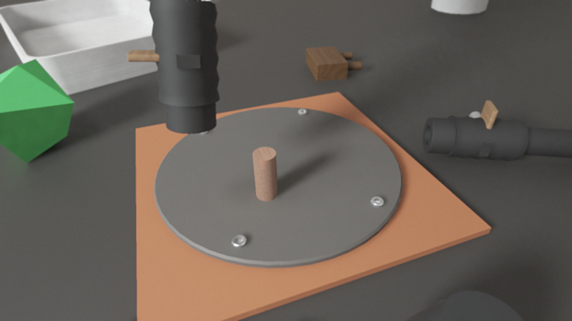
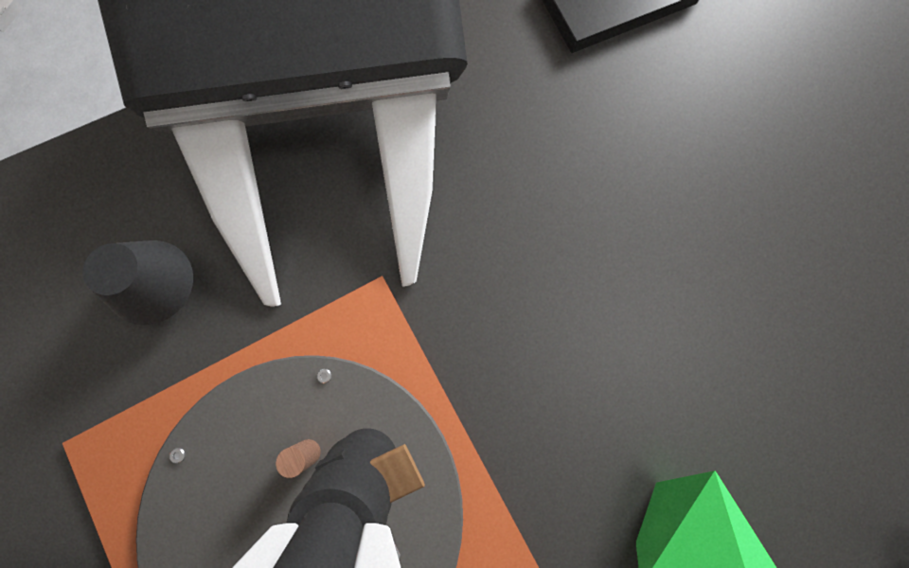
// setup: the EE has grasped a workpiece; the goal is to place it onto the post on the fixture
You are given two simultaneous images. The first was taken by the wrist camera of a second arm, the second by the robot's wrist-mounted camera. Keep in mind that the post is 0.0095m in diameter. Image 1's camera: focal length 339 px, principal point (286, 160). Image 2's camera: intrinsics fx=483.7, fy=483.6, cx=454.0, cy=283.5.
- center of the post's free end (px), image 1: (264, 153)
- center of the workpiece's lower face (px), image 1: (191, 125)
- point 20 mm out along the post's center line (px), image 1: (261, 109)
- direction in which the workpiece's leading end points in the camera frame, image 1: [-0.05, 0.91, 0.42]
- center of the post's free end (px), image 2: (290, 462)
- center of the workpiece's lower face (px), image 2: (367, 458)
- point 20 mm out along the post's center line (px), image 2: (270, 474)
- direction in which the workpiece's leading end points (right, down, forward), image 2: [0.00, -0.02, 1.00]
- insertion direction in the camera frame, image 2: [-0.04, 0.19, 0.98]
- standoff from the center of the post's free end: 12.9 mm
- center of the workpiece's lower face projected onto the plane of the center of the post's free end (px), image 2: (372, 451)
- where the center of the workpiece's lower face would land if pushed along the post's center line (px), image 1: (197, 153)
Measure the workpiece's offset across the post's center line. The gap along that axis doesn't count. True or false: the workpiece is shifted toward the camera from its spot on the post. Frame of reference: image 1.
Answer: False
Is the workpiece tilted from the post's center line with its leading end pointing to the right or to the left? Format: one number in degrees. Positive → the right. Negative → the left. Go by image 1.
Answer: -6
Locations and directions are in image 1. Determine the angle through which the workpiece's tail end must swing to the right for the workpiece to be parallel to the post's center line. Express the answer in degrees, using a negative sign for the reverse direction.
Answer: -6
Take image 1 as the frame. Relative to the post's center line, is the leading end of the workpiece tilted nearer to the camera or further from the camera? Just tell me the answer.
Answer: nearer
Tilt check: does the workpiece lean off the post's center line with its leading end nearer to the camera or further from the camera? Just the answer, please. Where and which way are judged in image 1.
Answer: nearer
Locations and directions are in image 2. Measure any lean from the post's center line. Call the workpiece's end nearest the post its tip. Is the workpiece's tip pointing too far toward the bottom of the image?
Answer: No
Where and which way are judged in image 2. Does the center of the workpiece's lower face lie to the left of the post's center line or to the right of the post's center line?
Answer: right
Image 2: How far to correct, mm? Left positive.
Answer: 26.8 mm
